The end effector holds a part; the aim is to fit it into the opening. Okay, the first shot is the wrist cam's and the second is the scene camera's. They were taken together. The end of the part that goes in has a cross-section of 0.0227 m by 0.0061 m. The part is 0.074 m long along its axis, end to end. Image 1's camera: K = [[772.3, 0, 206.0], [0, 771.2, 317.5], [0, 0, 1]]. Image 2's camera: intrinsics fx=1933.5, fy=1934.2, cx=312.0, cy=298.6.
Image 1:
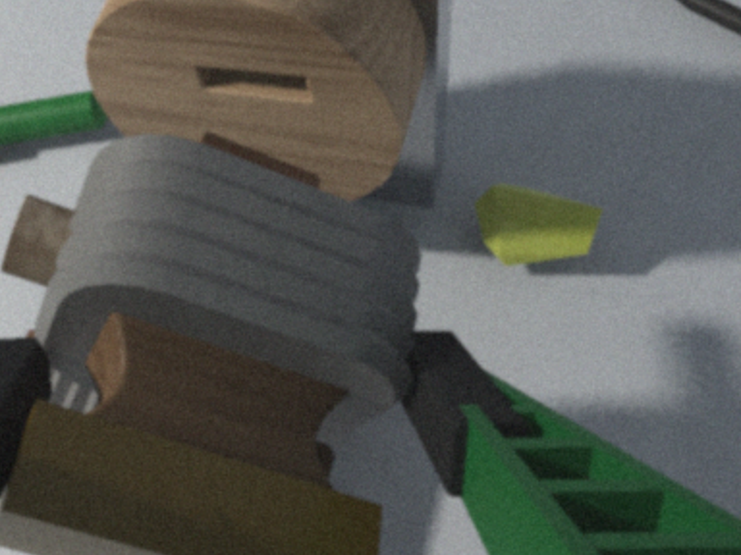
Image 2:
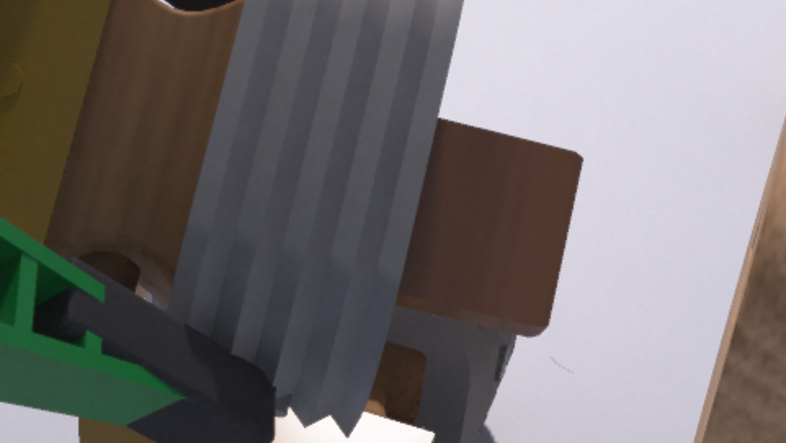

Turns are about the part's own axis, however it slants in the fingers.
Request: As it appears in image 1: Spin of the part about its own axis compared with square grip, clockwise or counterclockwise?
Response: Clockwise

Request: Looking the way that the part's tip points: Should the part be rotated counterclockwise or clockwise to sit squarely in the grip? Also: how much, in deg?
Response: Counterclockwise, 21.3°

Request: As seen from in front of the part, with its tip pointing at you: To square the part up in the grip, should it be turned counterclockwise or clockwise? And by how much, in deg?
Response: Clockwise, 21.3°
